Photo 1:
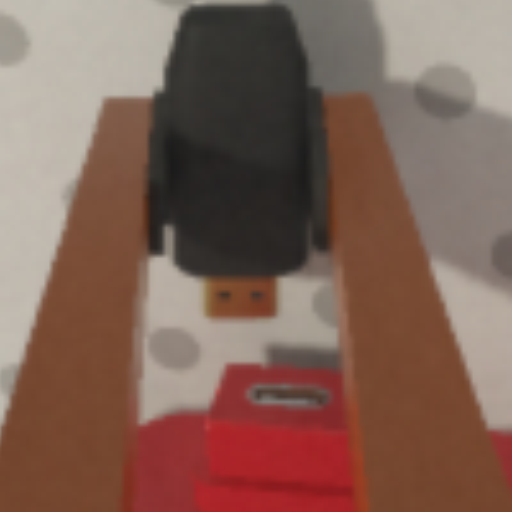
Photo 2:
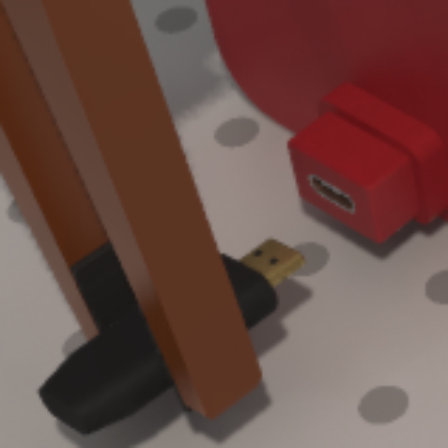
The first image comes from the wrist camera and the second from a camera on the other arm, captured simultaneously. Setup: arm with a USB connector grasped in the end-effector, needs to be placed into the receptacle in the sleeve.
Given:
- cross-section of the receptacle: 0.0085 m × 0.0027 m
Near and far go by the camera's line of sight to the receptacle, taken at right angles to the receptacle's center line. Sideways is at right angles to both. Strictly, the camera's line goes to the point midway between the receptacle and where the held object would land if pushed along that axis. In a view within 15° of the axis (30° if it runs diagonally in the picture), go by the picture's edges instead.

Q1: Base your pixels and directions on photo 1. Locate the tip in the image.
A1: (241, 314)
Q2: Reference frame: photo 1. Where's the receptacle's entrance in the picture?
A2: (289, 395)
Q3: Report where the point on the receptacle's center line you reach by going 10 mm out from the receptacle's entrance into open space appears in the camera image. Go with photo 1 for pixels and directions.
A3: (284, 325)
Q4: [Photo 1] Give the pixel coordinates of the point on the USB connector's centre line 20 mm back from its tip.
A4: (238, 158)
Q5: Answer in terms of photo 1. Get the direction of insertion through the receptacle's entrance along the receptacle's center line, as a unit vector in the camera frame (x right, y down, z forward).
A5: [0.06, 0.94, 0.34]
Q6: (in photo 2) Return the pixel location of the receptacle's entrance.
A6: (332, 193)
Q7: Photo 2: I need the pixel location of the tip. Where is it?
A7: (288, 250)
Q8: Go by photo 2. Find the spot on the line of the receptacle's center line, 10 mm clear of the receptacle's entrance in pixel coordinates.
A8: (279, 234)
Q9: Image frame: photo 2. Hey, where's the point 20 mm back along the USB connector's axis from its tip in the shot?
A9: (169, 335)
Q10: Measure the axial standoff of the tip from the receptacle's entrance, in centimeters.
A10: 1.22
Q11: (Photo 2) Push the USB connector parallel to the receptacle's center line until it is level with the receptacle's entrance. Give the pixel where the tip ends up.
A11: (352, 200)
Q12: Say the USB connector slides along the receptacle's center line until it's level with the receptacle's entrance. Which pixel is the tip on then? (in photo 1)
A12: (247, 399)
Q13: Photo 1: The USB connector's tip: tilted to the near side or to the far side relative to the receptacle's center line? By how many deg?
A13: 1° to the far side
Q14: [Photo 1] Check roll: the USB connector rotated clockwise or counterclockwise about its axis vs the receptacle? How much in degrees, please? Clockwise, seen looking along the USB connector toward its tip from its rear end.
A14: 13° counterclockwise
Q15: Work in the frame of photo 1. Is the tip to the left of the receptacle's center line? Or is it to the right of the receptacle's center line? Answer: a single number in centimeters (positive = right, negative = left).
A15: -0.47
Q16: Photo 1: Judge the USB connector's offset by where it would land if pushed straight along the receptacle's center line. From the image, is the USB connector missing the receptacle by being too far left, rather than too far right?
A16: Yes
